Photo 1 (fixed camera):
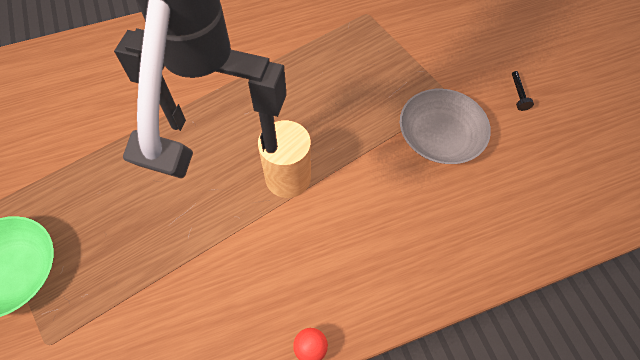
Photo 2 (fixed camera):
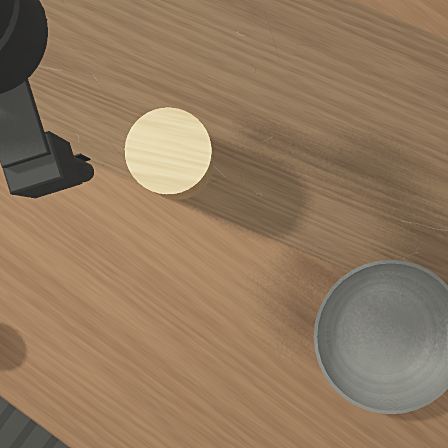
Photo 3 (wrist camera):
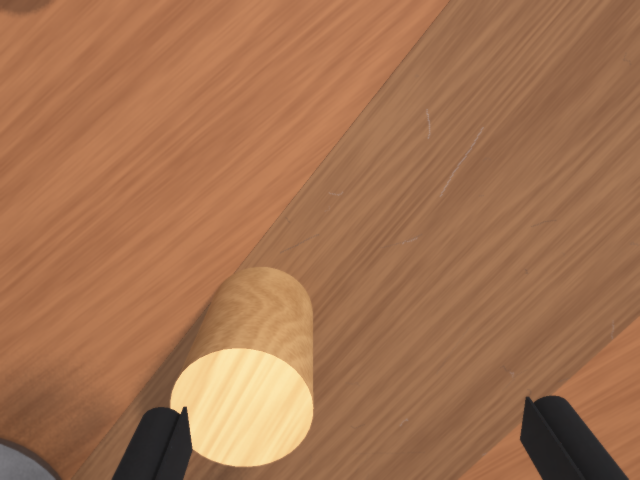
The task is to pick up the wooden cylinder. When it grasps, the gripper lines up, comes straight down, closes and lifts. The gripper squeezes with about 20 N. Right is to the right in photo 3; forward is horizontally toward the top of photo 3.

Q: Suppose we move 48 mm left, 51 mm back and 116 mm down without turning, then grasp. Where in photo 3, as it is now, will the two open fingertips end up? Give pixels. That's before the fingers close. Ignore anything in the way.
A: [160, 357] and [330, 352]

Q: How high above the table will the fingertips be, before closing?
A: 51 mm

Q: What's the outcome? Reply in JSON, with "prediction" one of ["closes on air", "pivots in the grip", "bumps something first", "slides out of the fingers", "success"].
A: {"prediction": "success"}
